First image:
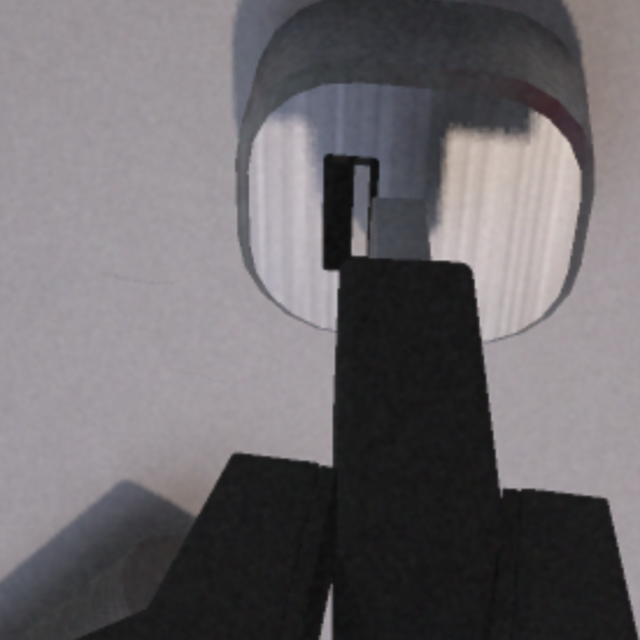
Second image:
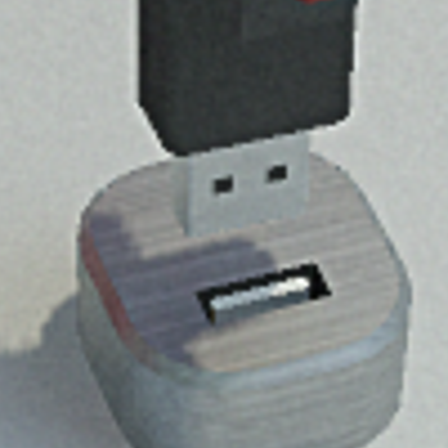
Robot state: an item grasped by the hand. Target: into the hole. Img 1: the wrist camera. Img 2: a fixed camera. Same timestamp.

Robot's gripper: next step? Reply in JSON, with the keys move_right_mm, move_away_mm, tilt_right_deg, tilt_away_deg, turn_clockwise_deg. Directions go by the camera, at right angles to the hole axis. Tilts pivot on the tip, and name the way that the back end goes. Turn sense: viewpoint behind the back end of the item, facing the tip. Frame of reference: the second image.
{"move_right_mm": 2.6, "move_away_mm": -3.6, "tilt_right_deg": 1, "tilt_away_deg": -5, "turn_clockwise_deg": -1}
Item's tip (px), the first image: (394, 255)
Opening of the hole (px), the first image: (349, 216)
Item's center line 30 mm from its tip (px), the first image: (408, 517)
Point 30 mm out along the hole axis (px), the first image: (317, 445)
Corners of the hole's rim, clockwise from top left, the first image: (323, 153), (379, 158), (373, 274), (321, 270)
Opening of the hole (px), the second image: (263, 293)
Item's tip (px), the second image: (240, 213)
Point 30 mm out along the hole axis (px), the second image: (276, 53)
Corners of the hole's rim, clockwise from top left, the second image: (193, 291), (315, 261), (333, 295), (211, 326)
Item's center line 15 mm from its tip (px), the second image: (243, 84)
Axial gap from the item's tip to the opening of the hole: 6.9 mm
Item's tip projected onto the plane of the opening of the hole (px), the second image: (237, 265)
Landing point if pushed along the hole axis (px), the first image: (398, 210)
